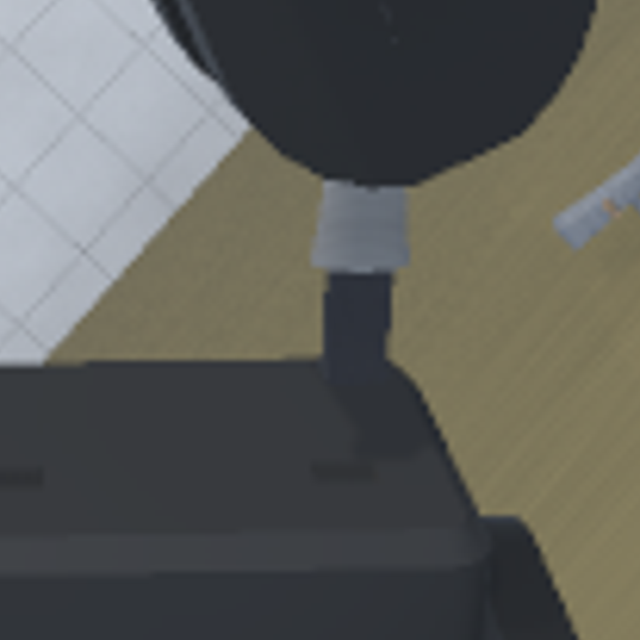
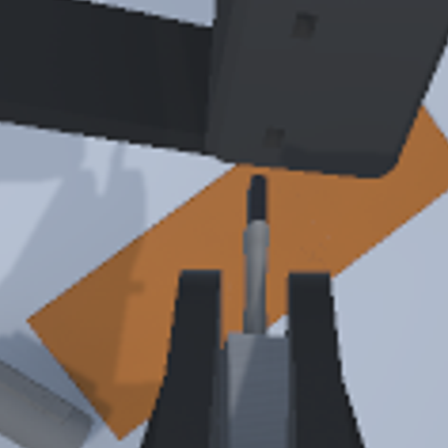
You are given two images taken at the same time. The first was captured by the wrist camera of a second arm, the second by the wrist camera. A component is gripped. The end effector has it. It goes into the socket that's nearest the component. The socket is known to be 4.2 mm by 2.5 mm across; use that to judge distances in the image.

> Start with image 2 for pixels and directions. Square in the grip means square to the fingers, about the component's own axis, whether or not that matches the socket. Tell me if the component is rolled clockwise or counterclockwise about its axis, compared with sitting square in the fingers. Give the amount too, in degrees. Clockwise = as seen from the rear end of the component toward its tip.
Hard to tell from this view: somewhere between 37 degrees clockwise and 4 degrees clockwise. A closer look or another angle would help.

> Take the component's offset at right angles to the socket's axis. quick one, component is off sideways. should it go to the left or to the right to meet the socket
to the right

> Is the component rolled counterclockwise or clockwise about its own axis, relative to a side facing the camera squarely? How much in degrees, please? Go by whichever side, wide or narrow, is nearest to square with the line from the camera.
Can't tell exactly from this view: somewhere between 53 degrees clockwise and 2 degrees clockwise. A closer look or another angle would help.

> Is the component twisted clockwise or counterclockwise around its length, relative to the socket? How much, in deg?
Unclear from this view: somewhere between 12 degrees clockwise and 21 degrees counterclockwise. I'd look again from closer, or from another side.

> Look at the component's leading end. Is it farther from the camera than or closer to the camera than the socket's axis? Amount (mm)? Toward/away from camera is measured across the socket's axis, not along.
Closer, 0.6 mm

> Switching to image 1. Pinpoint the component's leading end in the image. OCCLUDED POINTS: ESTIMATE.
x=353, y=376

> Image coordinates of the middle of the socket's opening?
x=344, y=472

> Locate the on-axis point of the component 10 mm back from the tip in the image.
x=362, y=224

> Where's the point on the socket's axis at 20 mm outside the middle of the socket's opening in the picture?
x=362, y=178

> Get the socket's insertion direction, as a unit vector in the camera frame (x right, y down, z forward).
[0.00, 0.93, 0.36]

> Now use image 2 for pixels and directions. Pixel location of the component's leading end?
x=257, y=183

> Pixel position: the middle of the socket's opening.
x=273, y=138

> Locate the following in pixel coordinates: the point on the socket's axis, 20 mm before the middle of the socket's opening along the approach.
x=272, y=269

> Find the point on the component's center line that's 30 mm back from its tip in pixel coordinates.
x=253, y=409

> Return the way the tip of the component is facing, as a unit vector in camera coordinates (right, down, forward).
[0.01, -0.73, 0.68]

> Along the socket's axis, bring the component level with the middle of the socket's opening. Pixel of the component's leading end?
x=258, y=135

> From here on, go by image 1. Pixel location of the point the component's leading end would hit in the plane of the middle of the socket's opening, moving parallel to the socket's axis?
x=346, y=488
